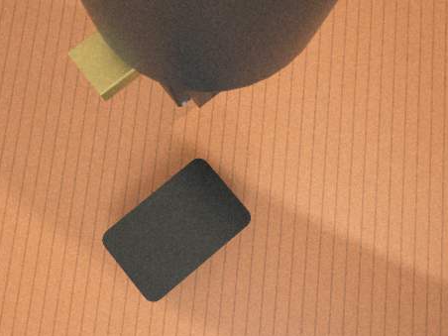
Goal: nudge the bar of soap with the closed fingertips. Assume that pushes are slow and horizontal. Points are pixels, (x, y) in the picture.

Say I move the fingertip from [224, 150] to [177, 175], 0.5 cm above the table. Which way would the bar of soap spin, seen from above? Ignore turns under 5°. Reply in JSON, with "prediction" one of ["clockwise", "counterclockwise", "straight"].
{"prediction": "counterclockwise"}
